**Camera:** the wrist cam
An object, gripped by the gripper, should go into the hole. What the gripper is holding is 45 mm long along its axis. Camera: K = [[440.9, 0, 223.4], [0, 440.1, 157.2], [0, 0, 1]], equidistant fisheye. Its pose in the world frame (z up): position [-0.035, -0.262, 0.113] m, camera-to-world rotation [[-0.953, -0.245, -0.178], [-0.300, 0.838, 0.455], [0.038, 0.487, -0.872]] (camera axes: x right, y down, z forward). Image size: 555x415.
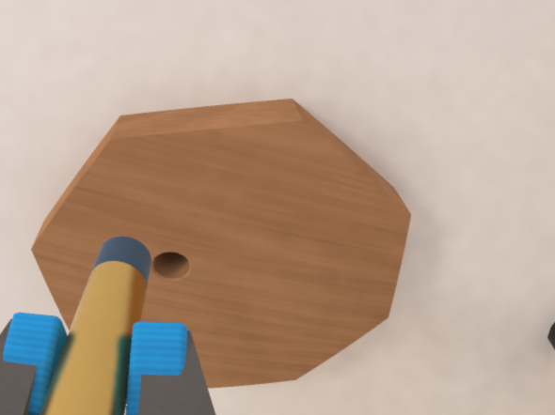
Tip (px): (125, 258)
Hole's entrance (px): (171, 266)
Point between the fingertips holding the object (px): (101, 338)
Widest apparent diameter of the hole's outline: 37 px
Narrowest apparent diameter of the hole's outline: 26 px
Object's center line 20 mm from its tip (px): (106, 325)
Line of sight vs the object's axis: 35°
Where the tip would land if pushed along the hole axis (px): (144, 169)
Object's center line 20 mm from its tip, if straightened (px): (109, 338)
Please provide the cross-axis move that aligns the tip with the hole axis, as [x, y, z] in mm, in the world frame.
[-14.9, 31.4, 0.0]
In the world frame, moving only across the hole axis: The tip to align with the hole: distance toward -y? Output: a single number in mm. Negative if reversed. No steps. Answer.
-31
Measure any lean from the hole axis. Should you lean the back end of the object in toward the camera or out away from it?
away
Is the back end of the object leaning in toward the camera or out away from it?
toward
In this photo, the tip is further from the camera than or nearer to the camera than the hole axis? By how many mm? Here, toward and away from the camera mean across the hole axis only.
33 mm nearer
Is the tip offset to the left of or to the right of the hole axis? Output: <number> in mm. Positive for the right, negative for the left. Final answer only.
-11
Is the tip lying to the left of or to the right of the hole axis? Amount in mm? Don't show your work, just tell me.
11 mm left
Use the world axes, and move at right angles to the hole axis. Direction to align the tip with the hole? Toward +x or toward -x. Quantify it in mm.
15 mm -x
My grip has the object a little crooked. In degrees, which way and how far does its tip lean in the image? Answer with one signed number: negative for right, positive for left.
-2°
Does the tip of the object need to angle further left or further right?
Further left
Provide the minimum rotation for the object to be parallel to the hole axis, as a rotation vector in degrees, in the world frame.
[-9, -3, 0]
